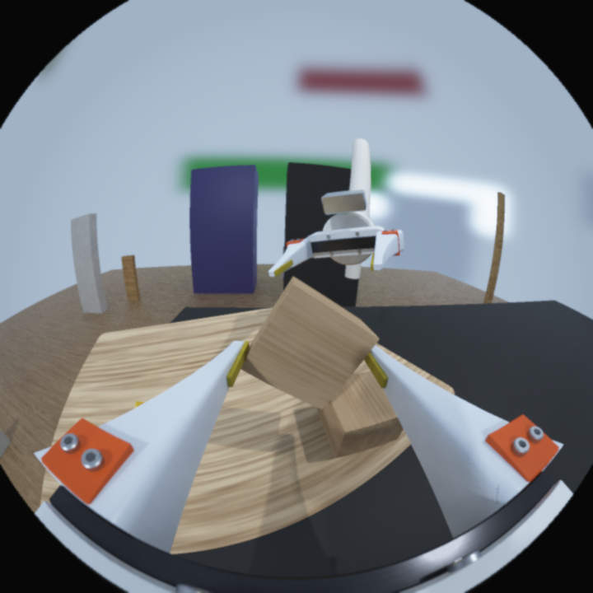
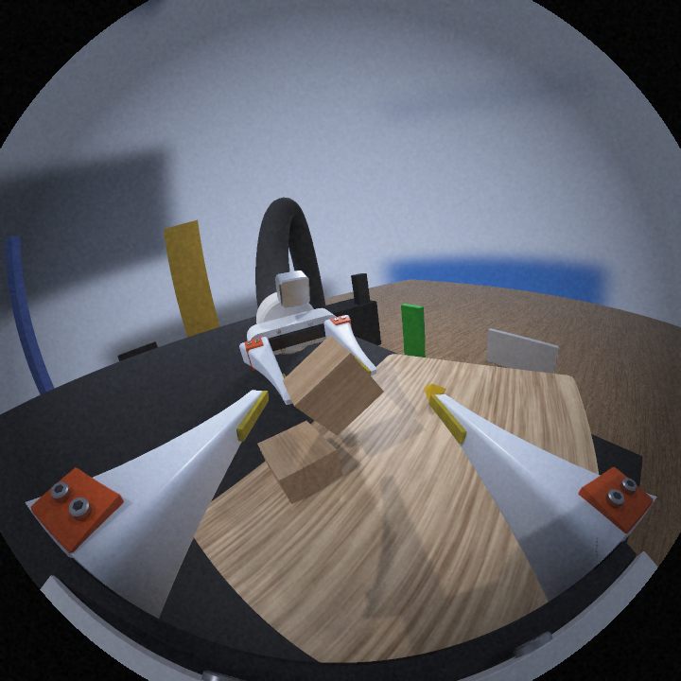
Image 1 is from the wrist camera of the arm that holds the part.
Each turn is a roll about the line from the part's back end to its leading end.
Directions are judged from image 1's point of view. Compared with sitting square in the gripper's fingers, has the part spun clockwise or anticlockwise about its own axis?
Clockwise
